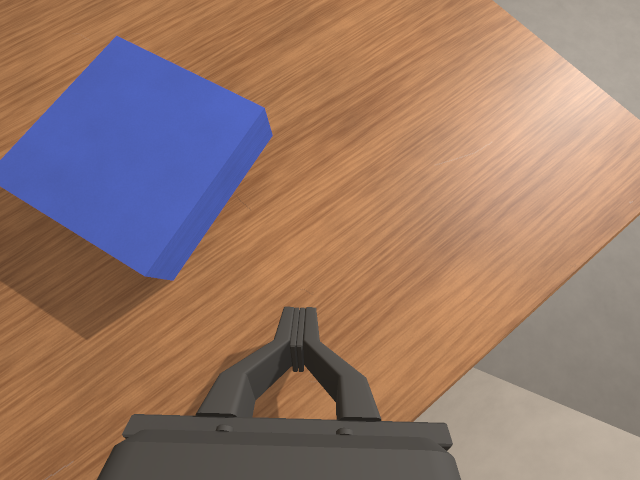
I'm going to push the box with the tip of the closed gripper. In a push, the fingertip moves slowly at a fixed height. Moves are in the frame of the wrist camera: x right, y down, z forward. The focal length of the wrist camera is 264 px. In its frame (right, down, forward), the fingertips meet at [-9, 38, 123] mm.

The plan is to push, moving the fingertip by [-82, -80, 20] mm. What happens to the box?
It slides along with almost no turn.

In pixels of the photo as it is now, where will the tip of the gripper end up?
[152, 163]

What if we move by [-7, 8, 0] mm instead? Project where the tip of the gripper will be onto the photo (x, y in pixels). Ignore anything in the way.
[284, 337]
